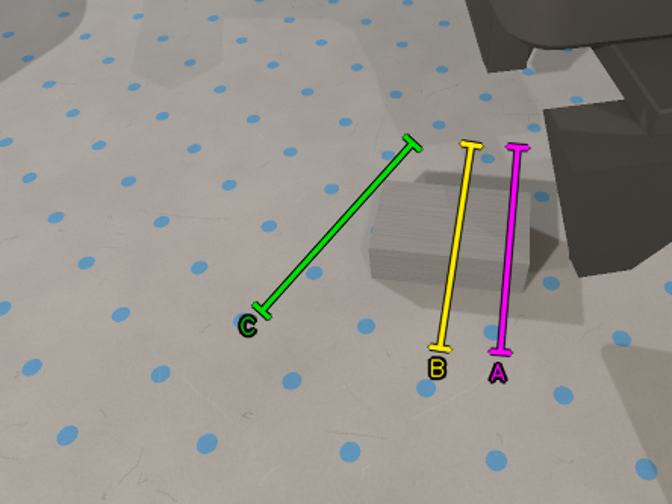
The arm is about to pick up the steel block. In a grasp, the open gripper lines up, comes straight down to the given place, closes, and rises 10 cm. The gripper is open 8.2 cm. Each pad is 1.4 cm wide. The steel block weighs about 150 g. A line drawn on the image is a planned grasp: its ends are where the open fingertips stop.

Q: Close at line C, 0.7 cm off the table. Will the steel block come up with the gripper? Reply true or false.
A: false
